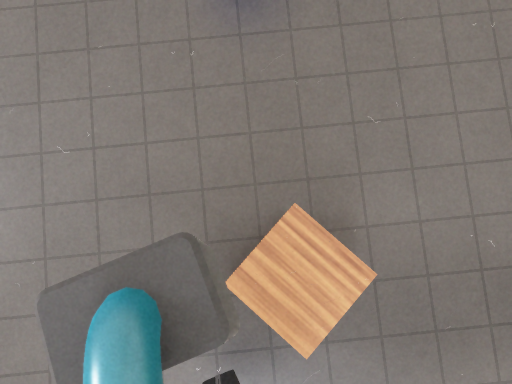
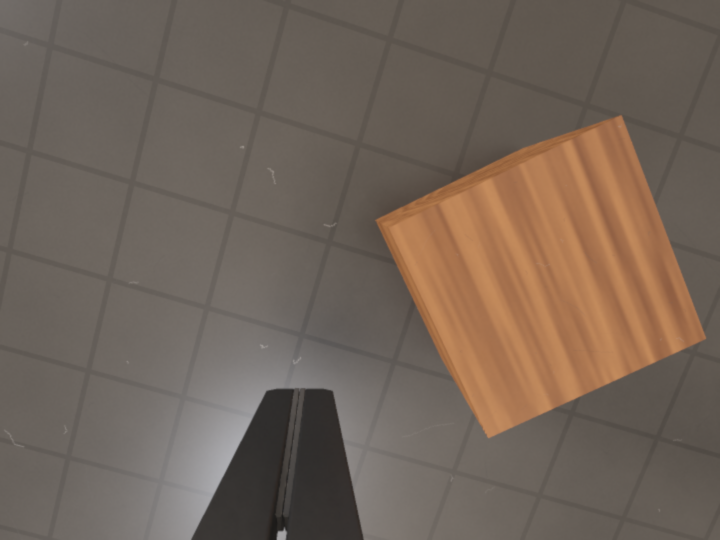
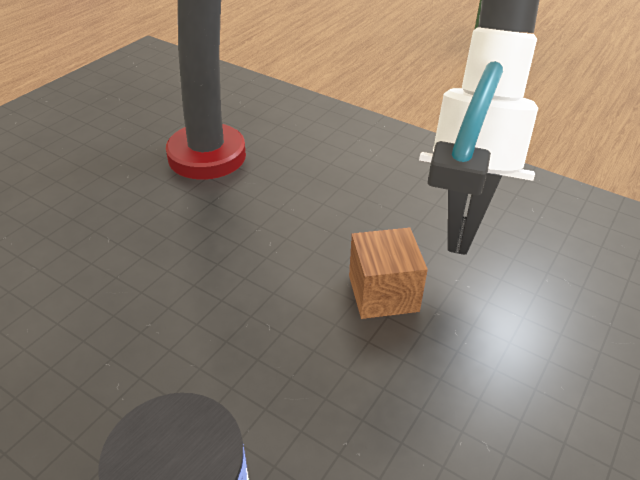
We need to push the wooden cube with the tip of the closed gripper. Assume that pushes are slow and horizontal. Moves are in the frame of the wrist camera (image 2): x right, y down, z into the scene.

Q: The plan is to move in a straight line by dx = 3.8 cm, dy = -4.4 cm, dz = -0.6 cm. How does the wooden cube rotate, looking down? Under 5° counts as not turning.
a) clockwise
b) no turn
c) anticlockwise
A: a
